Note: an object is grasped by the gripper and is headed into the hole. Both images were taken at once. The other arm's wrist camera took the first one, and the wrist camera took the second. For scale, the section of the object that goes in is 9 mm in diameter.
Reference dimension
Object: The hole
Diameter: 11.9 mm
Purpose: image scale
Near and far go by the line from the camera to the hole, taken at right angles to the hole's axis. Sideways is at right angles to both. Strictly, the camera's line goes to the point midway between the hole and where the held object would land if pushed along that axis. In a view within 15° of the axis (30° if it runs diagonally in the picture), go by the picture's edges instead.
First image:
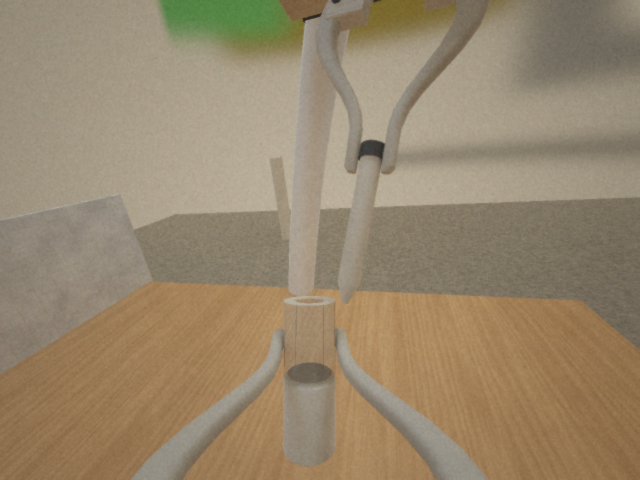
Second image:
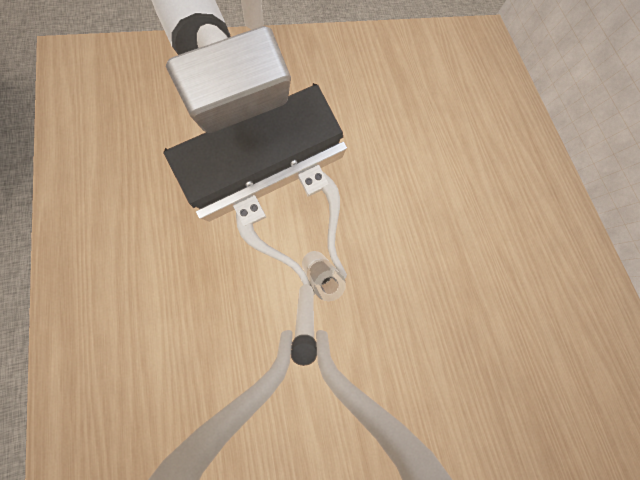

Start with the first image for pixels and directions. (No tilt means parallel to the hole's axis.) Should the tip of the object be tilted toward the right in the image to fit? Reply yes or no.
yes
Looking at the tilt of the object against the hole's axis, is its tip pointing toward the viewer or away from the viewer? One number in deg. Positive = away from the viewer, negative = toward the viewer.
-1
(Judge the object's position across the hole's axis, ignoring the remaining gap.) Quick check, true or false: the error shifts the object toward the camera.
True
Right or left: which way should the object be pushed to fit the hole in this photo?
It should be pushed to the left.
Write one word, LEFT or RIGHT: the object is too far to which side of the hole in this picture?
RIGHT
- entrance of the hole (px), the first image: (309, 300)
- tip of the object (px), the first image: (345, 303)
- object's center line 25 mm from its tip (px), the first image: (356, 241)
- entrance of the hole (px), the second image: (330, 285)
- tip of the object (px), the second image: (306, 285)
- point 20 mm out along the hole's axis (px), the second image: (338, 297)
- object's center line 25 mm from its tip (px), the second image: (305, 304)
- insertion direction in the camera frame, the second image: [-0.20, -0.17, 0.96]
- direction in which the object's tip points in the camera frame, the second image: [-0.04, -0.26, 0.97]
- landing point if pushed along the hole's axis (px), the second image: (306, 285)
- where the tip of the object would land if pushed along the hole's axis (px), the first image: (345, 303)
